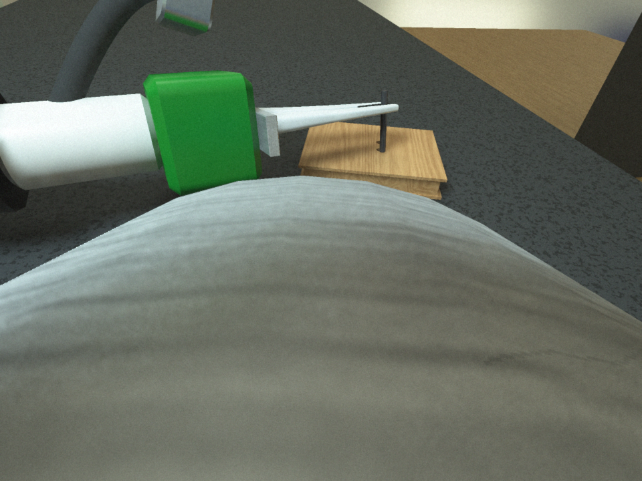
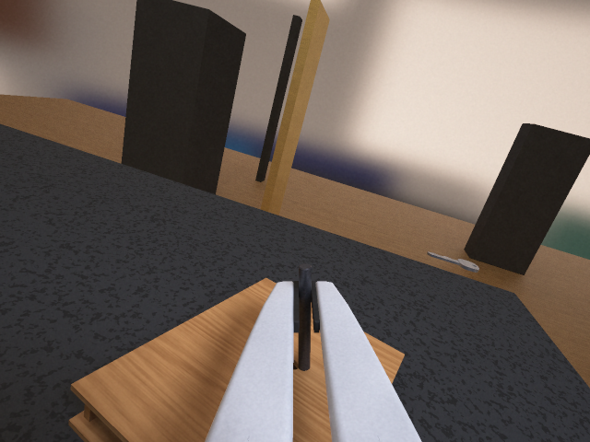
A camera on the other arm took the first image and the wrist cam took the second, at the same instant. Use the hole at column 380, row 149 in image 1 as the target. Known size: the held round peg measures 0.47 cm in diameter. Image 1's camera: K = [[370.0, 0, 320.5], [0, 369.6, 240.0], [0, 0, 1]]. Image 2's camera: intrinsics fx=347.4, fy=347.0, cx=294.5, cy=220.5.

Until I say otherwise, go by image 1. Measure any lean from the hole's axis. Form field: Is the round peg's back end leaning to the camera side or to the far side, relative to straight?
The back end leans 13° to the far side.
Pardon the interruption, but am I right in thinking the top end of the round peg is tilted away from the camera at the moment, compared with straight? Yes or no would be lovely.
Yes
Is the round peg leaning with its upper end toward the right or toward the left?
Its upper end is leaning toward the left.
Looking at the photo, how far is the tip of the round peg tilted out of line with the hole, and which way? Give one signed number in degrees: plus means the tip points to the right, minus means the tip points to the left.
8°
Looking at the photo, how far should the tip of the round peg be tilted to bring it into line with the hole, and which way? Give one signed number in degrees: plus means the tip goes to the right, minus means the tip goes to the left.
-8°
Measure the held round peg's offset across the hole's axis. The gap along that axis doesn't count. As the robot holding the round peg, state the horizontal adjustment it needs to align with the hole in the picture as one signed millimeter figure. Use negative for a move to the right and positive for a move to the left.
+2.1 mm
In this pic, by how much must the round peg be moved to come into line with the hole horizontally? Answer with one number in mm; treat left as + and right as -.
+2.1 mm
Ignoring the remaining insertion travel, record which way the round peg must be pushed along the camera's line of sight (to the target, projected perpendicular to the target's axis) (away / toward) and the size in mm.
Away, 4.5 mm
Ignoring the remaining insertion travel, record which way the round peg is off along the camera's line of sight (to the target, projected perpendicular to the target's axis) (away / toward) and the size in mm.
Toward, 4.5 mm
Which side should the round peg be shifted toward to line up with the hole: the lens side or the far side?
the far side
